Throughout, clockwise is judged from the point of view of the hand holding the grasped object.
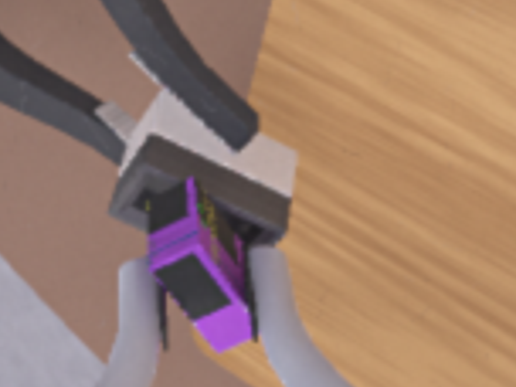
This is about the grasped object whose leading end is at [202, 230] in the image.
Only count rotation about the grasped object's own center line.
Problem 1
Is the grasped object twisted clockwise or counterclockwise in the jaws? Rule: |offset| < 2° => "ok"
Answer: Counterclockwise
